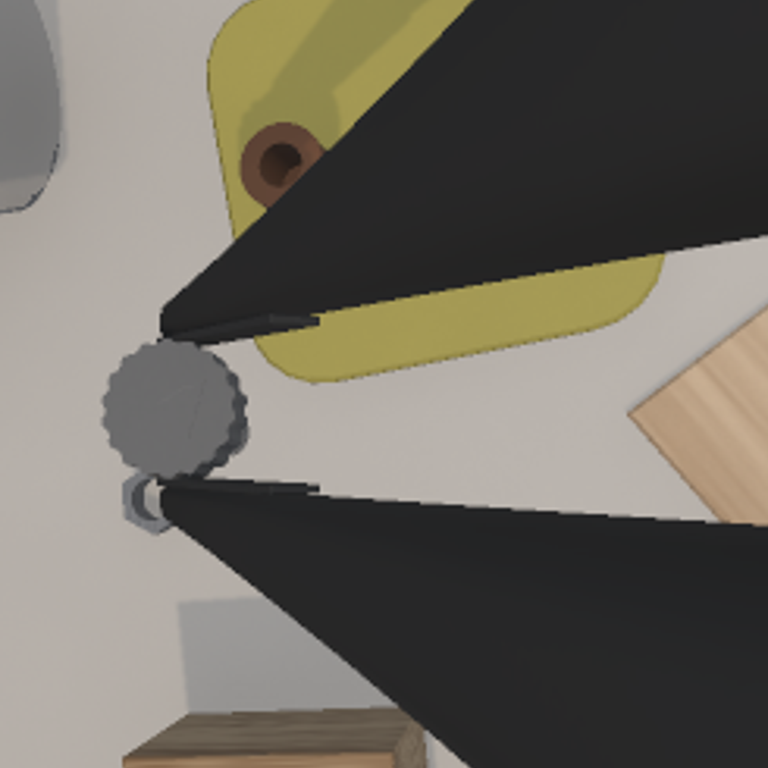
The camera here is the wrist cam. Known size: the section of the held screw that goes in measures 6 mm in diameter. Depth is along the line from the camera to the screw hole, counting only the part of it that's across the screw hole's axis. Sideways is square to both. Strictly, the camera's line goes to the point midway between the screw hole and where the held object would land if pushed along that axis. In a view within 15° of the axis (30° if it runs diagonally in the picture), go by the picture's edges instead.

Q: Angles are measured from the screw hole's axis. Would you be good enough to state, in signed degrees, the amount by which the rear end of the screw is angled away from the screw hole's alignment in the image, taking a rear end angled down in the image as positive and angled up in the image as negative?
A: -6°
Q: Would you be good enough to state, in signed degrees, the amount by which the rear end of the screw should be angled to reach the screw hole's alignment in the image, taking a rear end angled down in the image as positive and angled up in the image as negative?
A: +6°
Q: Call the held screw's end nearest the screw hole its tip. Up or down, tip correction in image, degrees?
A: Up 6°
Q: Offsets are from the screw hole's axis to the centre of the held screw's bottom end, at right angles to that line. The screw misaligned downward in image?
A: Yes
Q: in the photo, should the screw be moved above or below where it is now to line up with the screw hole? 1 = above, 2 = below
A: 1
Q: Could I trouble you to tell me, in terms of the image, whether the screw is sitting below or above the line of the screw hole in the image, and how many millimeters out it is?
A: Below, 34.4 mm
